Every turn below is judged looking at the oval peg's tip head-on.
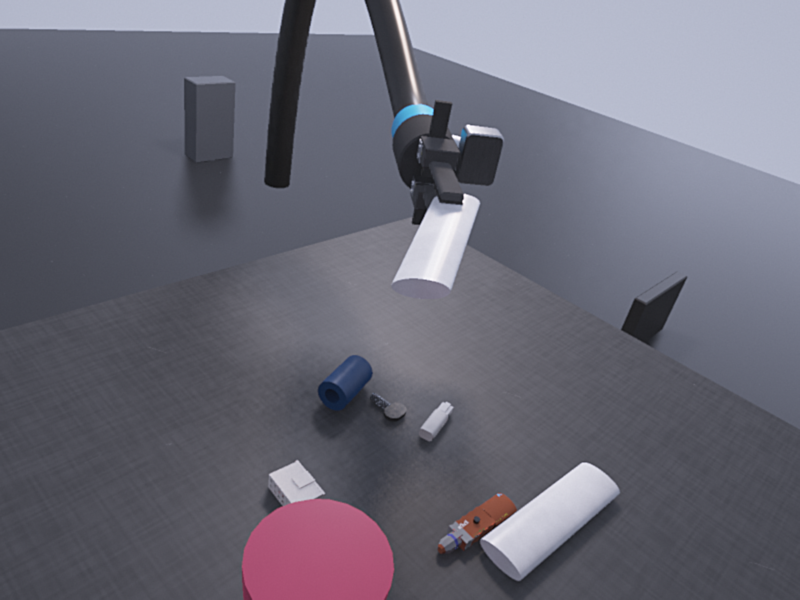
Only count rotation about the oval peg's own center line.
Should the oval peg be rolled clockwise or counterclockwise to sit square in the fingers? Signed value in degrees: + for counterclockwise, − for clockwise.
-12
